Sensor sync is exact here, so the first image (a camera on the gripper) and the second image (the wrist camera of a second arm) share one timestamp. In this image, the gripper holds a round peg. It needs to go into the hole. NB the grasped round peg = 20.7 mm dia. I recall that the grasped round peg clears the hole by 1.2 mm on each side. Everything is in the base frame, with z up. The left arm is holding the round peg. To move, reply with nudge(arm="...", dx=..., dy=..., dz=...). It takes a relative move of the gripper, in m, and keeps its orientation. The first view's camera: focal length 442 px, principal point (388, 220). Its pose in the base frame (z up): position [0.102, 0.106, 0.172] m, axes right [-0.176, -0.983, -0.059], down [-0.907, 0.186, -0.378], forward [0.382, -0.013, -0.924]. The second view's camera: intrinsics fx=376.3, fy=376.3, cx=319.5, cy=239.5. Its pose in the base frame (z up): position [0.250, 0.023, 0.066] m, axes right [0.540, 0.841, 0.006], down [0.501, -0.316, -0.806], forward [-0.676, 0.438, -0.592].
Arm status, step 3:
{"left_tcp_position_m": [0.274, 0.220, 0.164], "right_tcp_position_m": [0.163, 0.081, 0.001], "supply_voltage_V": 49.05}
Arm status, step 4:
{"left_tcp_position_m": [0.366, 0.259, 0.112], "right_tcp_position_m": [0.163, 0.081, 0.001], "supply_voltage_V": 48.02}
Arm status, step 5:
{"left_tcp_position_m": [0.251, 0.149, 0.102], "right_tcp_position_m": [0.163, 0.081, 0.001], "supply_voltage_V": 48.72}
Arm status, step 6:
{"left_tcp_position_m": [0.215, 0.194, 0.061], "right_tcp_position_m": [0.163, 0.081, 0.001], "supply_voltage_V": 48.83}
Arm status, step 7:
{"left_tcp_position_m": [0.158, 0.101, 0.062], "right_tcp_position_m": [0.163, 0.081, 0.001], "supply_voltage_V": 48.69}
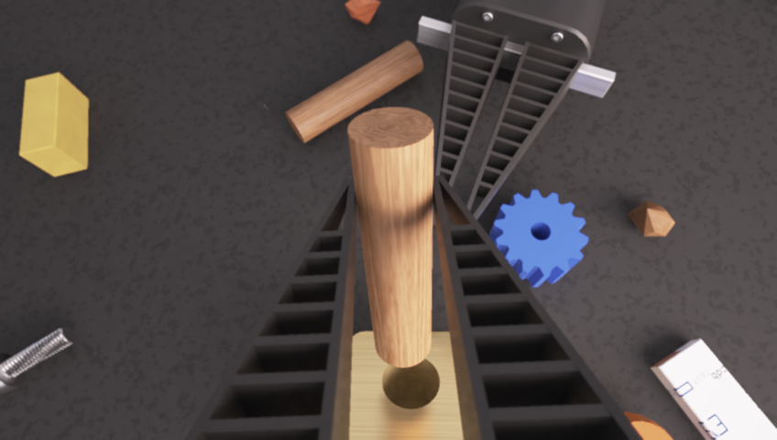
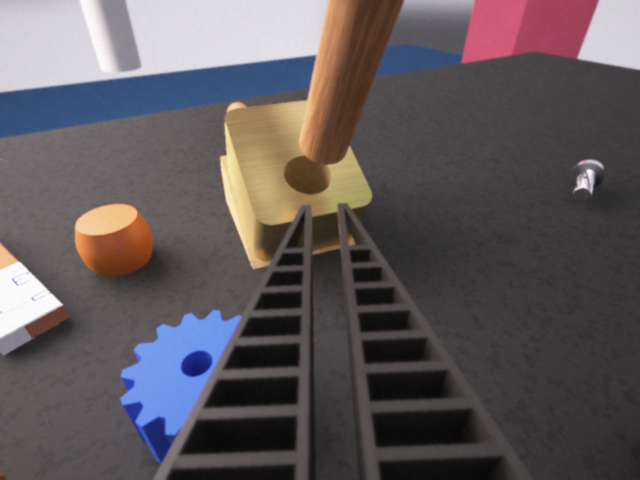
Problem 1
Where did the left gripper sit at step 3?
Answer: [0.274, 0.220, 0.164]
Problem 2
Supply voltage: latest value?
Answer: 48.69 V
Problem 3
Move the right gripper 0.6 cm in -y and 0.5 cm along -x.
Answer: nudge(arm="right", dx=-0.005, dy=-0.006, dz=0.000)
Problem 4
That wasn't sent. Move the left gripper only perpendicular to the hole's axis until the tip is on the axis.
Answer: nudge(arm="left", dx=-0.003, dy=-0.002, dz=0.001)
